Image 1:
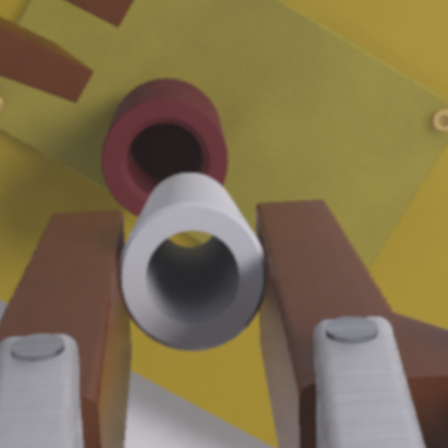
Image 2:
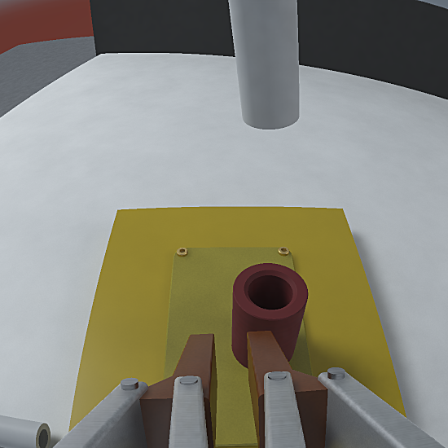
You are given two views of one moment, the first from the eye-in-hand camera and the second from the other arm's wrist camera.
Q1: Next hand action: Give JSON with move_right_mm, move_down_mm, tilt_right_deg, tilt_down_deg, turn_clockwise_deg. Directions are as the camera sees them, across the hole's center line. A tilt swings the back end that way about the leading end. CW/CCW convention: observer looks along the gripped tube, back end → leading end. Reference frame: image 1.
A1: {"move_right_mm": -5.3, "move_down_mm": 4.0, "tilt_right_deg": 0, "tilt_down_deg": 9, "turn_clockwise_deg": 0}
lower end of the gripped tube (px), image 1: (189, 218)
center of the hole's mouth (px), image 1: (164, 161)
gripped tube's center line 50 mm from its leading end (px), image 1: (191, 247)
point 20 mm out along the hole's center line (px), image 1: (164, 178)
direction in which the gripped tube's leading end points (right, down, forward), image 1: [-0.04, -0.02, 1.00]
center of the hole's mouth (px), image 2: (270, 289)
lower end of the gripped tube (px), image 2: (270, 115)
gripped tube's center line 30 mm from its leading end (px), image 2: (264, 19)
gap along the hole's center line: 76 mm
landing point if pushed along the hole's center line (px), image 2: (255, 285)
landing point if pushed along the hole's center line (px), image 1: (186, 145)
